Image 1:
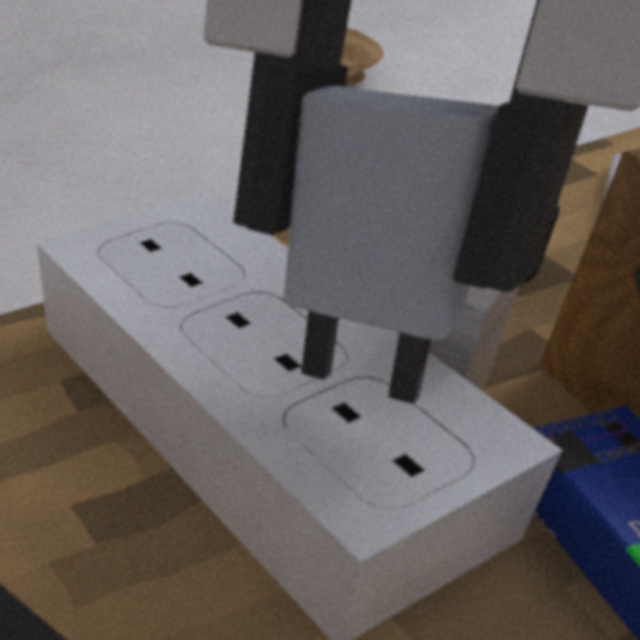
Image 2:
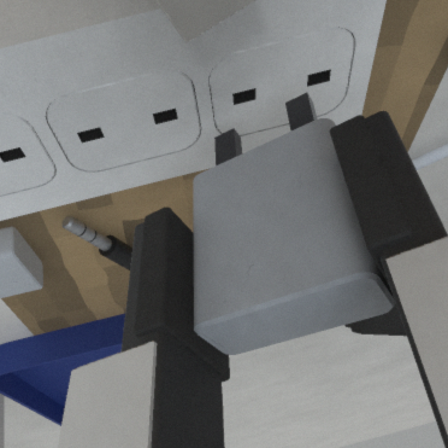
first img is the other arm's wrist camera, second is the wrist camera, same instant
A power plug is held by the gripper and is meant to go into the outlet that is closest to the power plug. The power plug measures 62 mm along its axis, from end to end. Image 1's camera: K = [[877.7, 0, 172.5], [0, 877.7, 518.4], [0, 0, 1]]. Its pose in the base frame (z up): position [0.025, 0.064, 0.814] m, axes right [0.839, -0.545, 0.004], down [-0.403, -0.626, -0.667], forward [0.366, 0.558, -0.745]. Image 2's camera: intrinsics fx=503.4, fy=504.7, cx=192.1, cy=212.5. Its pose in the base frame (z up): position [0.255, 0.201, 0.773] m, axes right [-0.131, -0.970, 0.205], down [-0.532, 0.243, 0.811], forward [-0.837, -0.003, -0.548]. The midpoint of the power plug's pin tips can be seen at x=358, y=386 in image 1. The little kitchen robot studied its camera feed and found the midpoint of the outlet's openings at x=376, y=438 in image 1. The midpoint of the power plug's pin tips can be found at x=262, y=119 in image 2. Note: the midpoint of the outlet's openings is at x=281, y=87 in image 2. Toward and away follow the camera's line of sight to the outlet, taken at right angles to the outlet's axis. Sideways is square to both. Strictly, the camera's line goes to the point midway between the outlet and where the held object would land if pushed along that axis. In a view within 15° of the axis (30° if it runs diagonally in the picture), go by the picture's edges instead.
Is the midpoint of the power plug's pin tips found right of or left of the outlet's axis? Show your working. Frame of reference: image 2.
Tip at x=262, y=119, outlet at x=281, y=87
Gap along the axis ≈ 9.8 mm
Pushed straight in, it lands at x=252, y=95
Its miss has a component of 29.9 px left
Scale that way ≈ 3.58 px/mm
Offset = 29.9 / 3.58 = 8.4 mm
Final answer: left
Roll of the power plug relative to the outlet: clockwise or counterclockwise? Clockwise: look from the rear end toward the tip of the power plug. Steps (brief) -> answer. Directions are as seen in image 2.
Across its tip, its midline runs from x=218, y=140 to x=309, y=96
Matched to the outlet, that would run from x=211, y=125 to x=314, y=113
So it's rolled about 25° counterclockwise
Final answer: counterclockwise
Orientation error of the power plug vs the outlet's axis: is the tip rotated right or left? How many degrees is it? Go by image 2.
right, 8°
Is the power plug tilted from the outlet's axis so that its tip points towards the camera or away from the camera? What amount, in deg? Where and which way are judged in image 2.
away, 11°
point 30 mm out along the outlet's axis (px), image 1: x=401, y=334
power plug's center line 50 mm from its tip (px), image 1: x=393, y=164
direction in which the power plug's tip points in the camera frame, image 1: [-0.02, 0.82, 0.57]
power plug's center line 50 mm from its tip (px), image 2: x=283, y=270
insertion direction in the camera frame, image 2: [-0.20, -0.81, 0.55]
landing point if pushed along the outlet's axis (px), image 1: x=352, y=418
